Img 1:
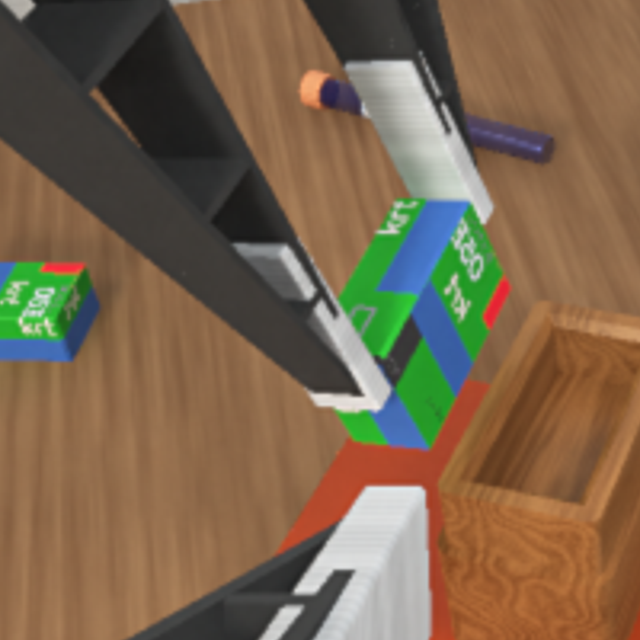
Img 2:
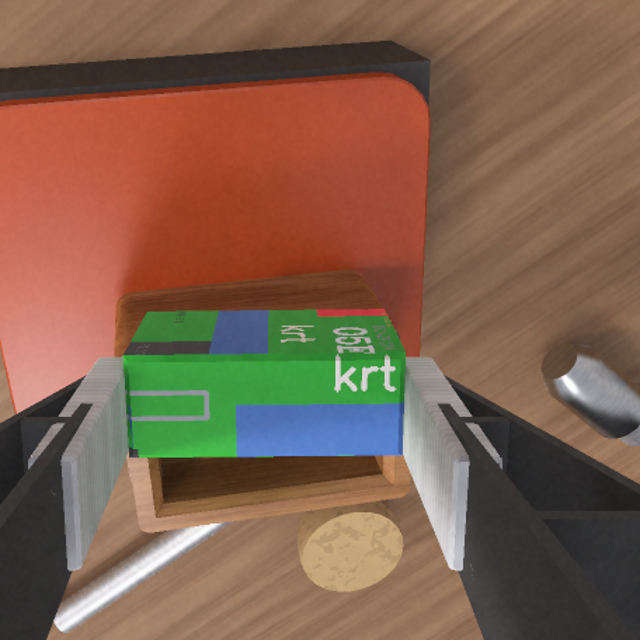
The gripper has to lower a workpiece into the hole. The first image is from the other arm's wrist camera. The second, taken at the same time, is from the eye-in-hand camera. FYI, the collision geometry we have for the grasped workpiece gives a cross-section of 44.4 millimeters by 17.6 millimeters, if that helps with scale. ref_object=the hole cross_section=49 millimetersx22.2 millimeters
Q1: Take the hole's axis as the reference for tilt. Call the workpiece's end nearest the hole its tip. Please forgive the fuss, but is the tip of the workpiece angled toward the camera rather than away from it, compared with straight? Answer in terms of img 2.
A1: No

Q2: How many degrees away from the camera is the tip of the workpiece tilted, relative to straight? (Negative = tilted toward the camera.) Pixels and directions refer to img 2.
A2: 13.0°

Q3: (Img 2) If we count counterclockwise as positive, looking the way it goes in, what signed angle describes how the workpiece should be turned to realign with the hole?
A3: 2.6°

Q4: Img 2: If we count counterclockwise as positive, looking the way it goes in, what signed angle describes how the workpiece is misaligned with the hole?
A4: -2.6°

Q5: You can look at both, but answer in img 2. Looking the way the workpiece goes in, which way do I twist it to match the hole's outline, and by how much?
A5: Counterclockwise, 2.6°

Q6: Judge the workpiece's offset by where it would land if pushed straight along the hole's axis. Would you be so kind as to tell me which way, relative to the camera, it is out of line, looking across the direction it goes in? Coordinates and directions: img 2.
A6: Toward the camera

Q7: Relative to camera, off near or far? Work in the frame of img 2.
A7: Near

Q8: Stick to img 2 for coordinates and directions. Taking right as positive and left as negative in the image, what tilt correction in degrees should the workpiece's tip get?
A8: -6.2°

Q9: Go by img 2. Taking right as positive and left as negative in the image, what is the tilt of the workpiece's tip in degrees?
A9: 6.2°
